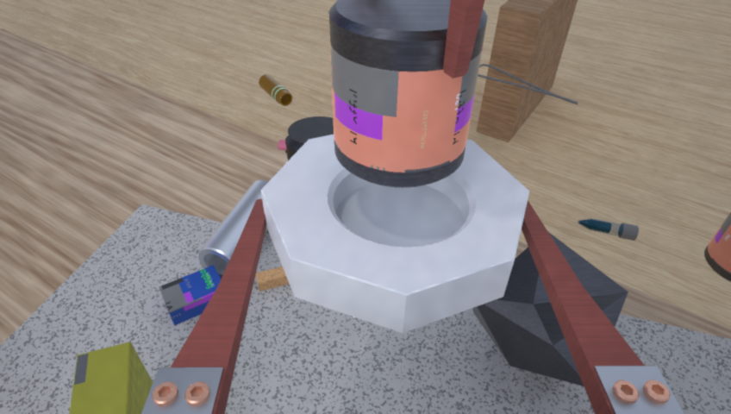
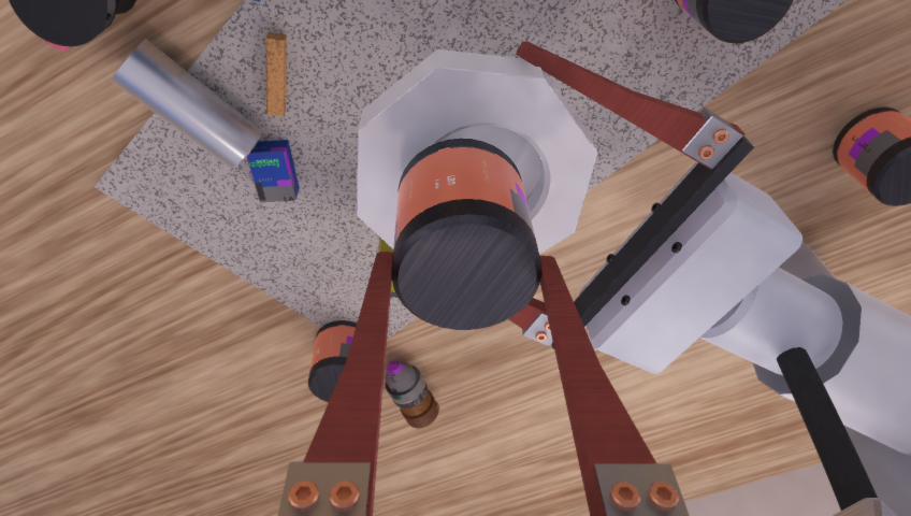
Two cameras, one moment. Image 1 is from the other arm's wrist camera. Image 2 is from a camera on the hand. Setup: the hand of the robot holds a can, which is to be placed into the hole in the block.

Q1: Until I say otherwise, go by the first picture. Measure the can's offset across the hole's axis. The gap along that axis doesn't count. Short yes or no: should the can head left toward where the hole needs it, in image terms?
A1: No
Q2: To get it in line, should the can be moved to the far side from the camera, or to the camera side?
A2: To the camera side, 10.2 mm.
